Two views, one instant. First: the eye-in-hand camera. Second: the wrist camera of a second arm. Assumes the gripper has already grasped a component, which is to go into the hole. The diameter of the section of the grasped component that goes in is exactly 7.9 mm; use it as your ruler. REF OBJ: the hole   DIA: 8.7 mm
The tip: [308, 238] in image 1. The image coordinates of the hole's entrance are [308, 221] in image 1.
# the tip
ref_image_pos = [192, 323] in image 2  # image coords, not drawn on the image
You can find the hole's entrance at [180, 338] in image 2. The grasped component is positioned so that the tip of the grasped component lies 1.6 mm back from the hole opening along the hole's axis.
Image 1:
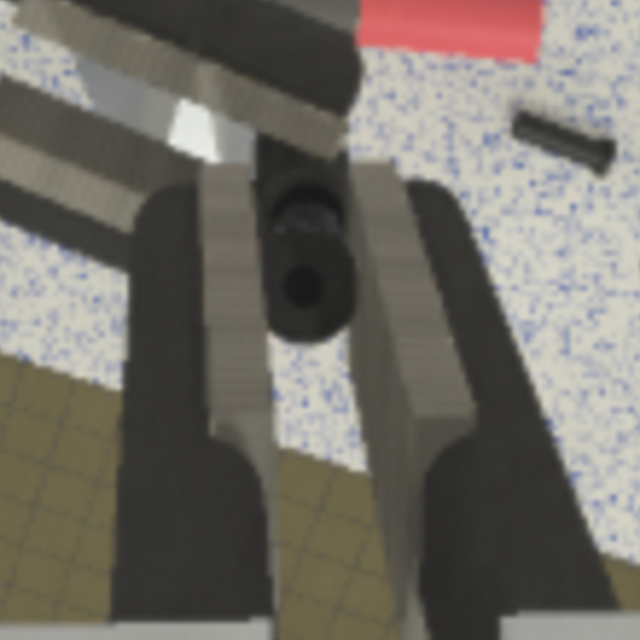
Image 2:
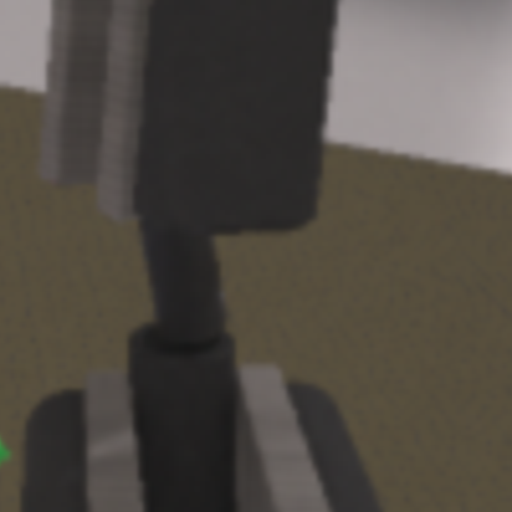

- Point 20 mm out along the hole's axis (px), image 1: [317, 293]
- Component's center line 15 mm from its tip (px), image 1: [305, 265]
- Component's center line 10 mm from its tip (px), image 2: [178, 244]
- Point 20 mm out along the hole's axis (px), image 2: [177, 165]
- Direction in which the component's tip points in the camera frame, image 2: [0.18, 0.92, 0.34]
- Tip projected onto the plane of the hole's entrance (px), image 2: [192, 336]
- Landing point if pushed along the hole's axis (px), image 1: [307, 233]
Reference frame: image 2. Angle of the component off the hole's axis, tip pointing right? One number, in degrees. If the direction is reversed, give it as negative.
8
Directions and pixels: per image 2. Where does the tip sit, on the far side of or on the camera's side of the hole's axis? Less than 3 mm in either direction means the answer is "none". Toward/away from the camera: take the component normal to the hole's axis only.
none
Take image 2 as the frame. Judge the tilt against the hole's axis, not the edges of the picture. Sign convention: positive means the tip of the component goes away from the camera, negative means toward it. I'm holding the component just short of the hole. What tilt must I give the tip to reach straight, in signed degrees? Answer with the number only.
-8
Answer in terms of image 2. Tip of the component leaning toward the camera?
No
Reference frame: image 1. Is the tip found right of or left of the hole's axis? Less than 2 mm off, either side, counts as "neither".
neither
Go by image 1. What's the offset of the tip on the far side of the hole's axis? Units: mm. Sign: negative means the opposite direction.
1.4
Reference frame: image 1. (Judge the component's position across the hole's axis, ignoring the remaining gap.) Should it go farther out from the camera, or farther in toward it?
Farther in toward the camera, 1.4 mm.
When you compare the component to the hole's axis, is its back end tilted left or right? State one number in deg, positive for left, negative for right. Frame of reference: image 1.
2
